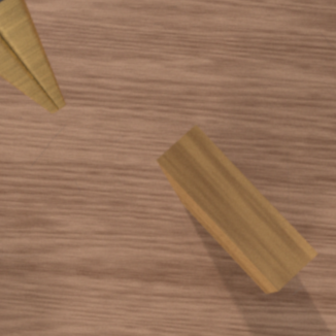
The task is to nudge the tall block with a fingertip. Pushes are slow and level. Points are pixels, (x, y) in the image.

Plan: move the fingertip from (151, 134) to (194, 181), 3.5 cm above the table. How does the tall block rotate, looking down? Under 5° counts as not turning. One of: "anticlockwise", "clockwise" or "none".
none
